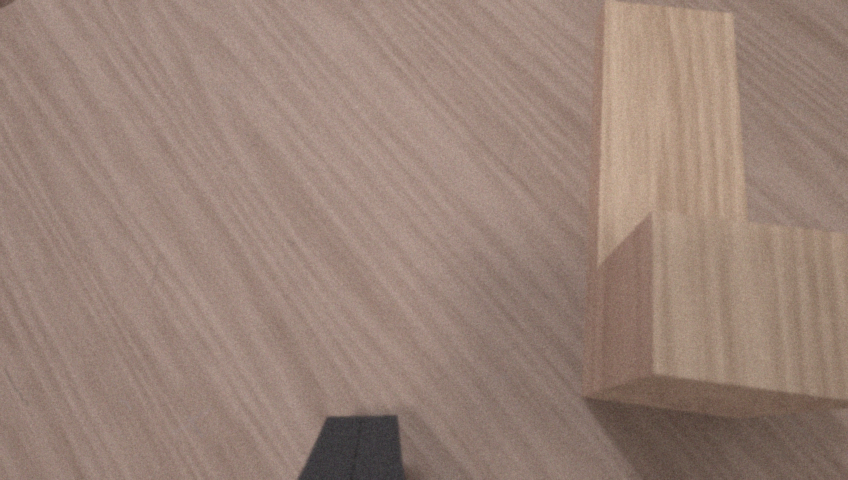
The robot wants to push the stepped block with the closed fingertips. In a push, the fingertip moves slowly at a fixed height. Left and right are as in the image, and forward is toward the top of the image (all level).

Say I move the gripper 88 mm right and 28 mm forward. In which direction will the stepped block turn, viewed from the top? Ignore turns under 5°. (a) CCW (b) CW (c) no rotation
a
